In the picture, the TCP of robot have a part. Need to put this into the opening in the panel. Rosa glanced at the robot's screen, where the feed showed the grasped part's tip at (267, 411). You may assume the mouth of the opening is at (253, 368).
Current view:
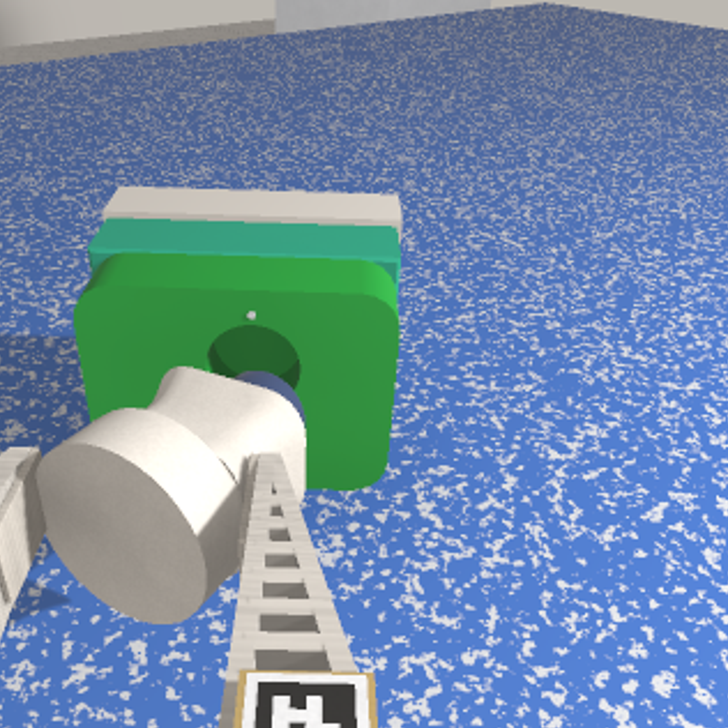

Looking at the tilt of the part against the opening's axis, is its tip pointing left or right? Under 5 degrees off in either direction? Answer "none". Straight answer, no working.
Right
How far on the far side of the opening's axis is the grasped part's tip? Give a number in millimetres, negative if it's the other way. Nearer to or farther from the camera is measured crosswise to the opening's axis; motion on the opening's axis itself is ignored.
-2
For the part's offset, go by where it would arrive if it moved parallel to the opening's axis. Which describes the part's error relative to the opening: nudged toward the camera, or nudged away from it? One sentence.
It's nudged toward the camera.
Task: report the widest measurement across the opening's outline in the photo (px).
95 px
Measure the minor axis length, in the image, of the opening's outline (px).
83 px
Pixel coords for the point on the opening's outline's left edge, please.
(205, 360)
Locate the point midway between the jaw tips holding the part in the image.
(149, 483)
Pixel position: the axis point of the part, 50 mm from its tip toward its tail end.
(141, 518)
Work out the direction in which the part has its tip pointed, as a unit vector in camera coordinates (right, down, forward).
[0.48, -0.51, 0.72]
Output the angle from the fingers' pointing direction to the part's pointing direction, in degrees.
27 degrees
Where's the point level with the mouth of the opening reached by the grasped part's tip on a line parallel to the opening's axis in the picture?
(273, 365)
